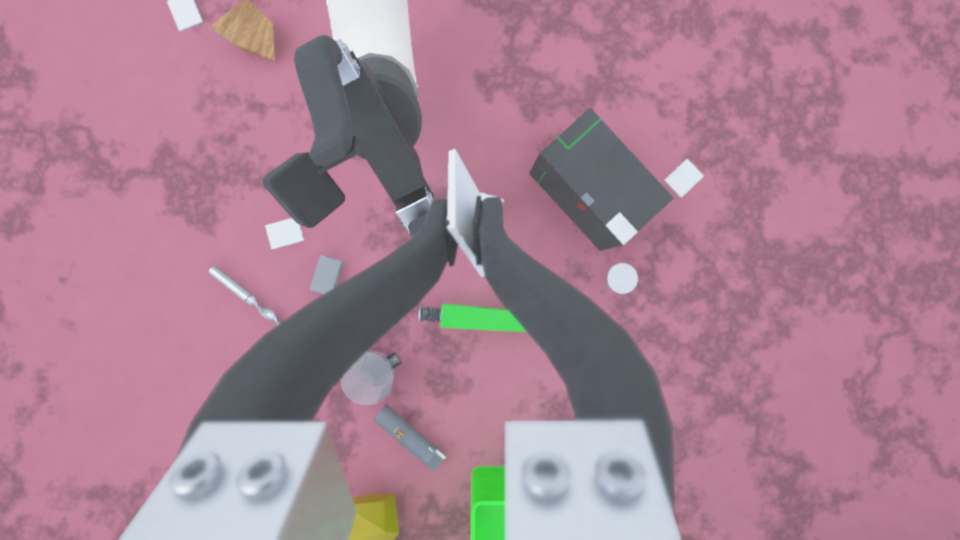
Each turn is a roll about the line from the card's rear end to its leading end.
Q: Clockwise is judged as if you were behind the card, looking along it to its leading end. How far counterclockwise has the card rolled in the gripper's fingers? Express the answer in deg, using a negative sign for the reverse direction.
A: 17
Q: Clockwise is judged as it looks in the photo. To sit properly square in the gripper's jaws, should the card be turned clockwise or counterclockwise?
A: Clockwise
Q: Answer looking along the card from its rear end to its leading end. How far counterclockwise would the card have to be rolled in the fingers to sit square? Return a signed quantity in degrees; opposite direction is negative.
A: -17
